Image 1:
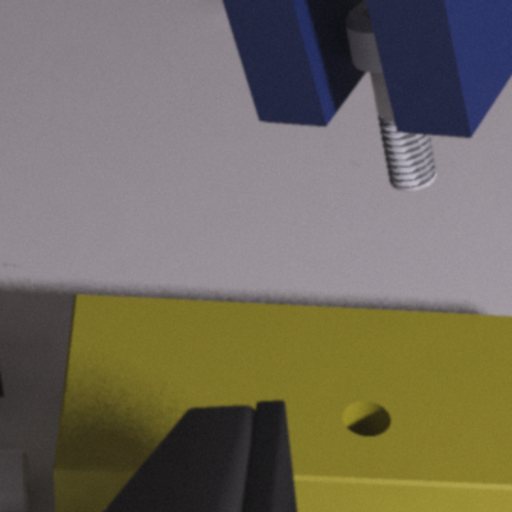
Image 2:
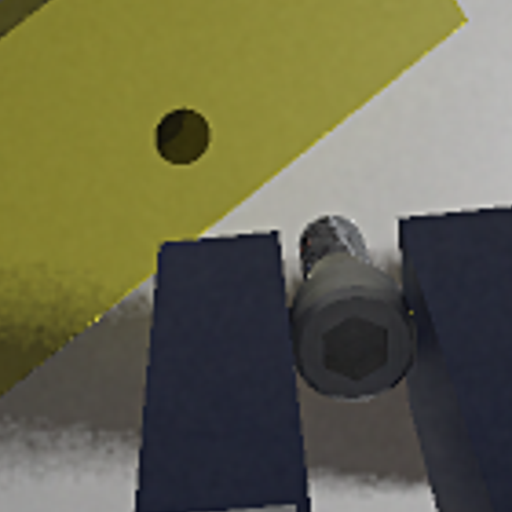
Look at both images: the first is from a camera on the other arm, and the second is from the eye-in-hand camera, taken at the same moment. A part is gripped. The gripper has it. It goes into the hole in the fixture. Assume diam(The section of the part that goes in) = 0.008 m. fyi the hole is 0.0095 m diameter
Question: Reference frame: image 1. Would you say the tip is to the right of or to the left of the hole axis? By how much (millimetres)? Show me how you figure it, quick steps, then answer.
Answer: Tip at (413, 179), hole at (366, 418)
Gap along the axis ≈ 59.3 mm
Pushed straight in, it lands at (371, 424)
Its miss has a component of 5.5 px right
Scale that way ≈ 5.18 px/mm
Offset = 5.5 / 5.18 = 1.1 mm
Answer: 1.1 mm right
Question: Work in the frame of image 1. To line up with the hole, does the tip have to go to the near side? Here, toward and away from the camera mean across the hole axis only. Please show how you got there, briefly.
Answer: Image 1: tip at (413, 179), hole at (366, 418)
Image 2: tip at (331, 245), hole at (182, 137)
Let g be the gap along the axis, d the offset away from image 1's camera, and s the offset to the right in image 1
s ≈ 1.1 mm
In image 1 it looks 40.1 mm out along the axis: 0.69 g + 0.72 d = 40.1
In image 2 it looks 21.9 mm out along the axis: 0.34 g - 0.85 d + 0.39 s = 21.9
Solving: g = 59.6 mm, d = -1.4 mm
Answer: No
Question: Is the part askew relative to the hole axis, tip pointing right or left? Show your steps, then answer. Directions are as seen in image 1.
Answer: Tip at (413, 179)
10 mm back along its center line: (404, 125)
If it were straight, that would be at (421, 129)
The difference has a component of 18.3 px left
At about 6.23 px/mm, that's 18.3 / 6.23 = 2.9 mm
Its rear end leans asin(2.9 / 10) = 17° that way, so its tip points right
Answer: Right
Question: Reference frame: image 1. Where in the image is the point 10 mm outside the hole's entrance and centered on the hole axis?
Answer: (372, 382)
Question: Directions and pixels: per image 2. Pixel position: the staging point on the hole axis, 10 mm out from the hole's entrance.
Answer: (200, 150)
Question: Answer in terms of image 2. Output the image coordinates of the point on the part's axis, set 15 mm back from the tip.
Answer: (342, 291)
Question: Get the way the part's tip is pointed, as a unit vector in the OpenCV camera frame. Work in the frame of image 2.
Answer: [-0.05, -0.28, 0.96]
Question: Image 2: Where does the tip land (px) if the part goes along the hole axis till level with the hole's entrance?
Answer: (191, 141)
